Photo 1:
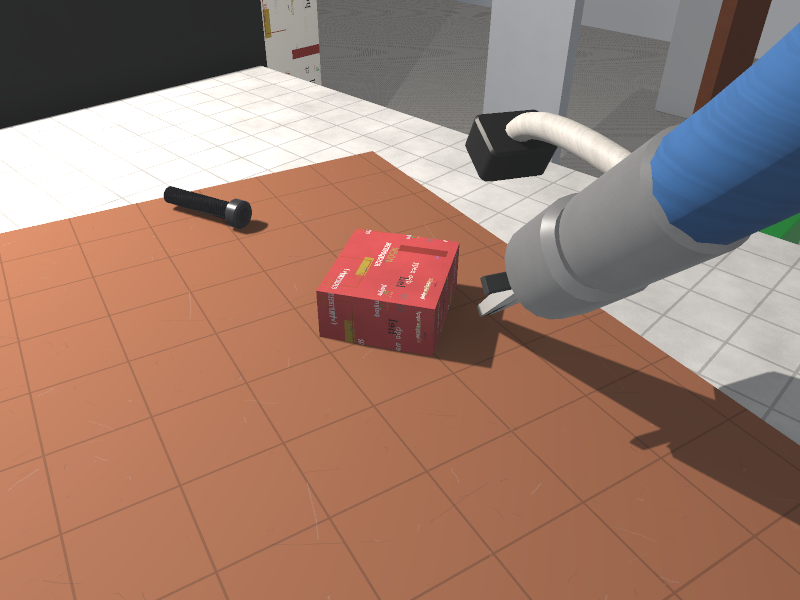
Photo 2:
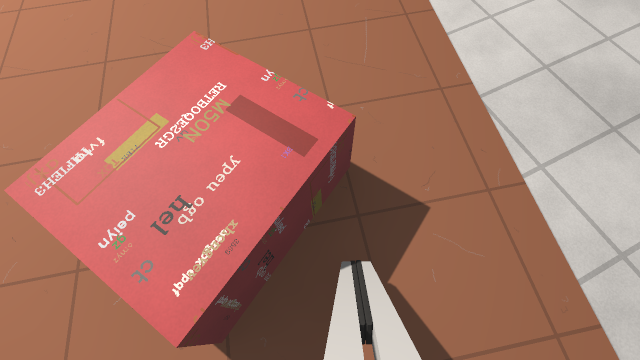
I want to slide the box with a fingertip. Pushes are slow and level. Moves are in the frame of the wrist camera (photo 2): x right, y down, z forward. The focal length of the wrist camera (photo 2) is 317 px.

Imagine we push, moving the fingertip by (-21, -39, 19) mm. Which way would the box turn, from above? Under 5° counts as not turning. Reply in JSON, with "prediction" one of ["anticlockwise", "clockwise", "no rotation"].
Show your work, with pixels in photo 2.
The push goes from (355, 268) to (302, 166).
In photo 2, it goes mostly up.
The center of mass is at (207, 176). Projected to the push's height, it's at (215, 187).
The push's line passes right of the center of mass.
Pushing up, right of the center of mass, turns it counterclockwise.
Answer: {"prediction": "anticlockwise"}

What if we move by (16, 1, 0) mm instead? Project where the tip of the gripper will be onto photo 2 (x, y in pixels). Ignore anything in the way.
(398, 270)

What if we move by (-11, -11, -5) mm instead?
(326, 242)

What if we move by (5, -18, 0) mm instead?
(367, 220)

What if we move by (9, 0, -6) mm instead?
(382, 273)
